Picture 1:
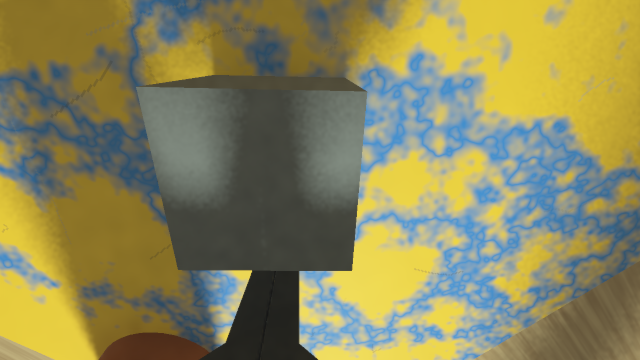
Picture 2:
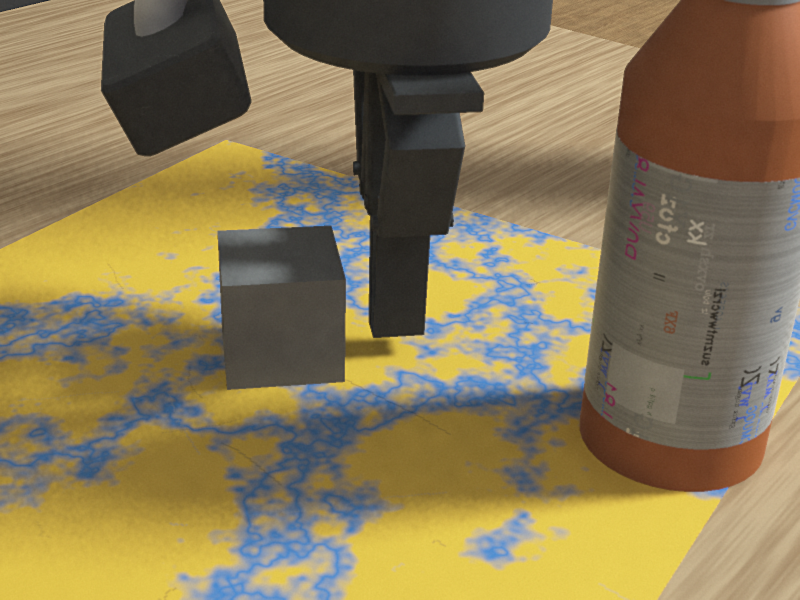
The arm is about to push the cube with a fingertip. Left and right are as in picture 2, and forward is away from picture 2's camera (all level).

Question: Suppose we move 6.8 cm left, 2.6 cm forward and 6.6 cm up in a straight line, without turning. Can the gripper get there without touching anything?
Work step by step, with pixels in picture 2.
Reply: Path of the gripper's tip: [396, 328] to [190, 104]
Height above the table: 0.8 cm to 7.4 cm
After 1.8 cm, a finger hits the cube at [334, 290].
Answer: No.
